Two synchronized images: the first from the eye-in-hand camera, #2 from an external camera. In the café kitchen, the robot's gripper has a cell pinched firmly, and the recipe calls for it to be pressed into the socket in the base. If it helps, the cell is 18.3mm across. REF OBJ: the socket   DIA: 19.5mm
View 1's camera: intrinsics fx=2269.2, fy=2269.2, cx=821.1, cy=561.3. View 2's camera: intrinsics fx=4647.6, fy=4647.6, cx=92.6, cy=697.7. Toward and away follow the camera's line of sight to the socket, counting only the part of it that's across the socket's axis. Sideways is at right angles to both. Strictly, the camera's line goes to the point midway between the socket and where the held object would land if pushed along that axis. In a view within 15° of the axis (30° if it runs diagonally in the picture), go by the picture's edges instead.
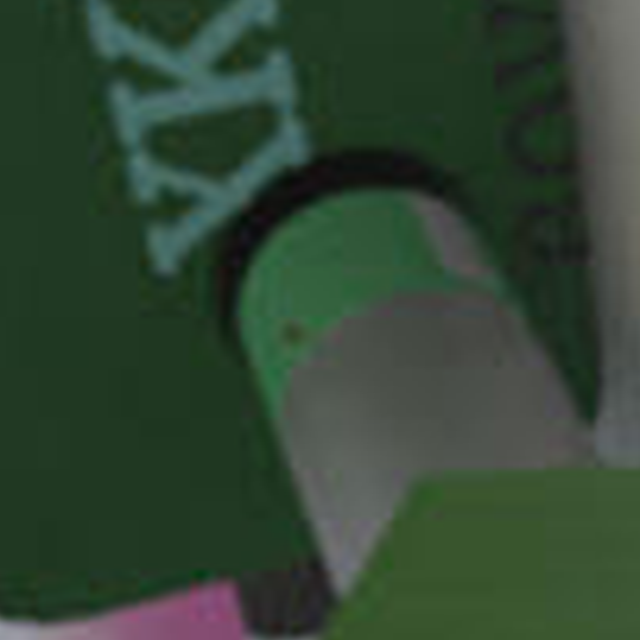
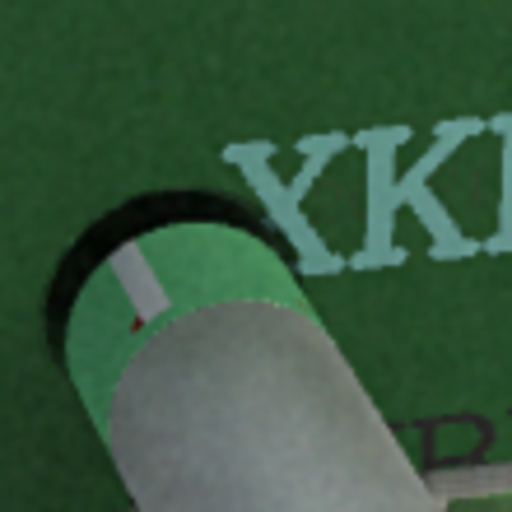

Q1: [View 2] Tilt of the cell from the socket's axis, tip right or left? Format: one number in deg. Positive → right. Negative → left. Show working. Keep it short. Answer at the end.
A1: Tip at [182, 330]
20 mm back along its center line: [253, 454]
If it were straight, that would be at [253, 453]
The difference has a component of 0.2 px left
At about 13.9 px/mm, that's 0.2 / 13.9 = 0.0 mm
Its tail end leans asin(0.0 / 20) = 0° that way
So: 0
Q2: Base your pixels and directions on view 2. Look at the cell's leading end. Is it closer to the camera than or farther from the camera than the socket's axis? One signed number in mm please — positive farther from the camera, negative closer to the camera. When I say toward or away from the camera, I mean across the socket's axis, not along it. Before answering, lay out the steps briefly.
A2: View 2: tip at [182, 330], socket at [171, 311]
View 1: tip at [368, 301], socket at [358, 276]
Let g be the gap along the axis, d the offset away from view 2's camera, and s the offset to the right in view 2
s ≈ 0.0 mm
In view 2 it looks 1.7 mm out along the axis: 0.51 g + 0.86 d = 1.7
In view 1 it looks 1.9 mm out along the axis: 0.56 g - 0.22 d - 0.8 s = 1.9
Solving: g = 3.4 mm, d = 0.0 mm
So: 0.0
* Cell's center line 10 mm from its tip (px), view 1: [404, 379]
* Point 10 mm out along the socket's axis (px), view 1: [392, 352]
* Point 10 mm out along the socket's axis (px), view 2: [205, 370]
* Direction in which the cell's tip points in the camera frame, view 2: [-0.24, -0.51, 0.83]
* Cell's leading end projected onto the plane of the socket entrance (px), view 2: [171, 311]
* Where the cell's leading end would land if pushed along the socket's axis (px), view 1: [357, 276]
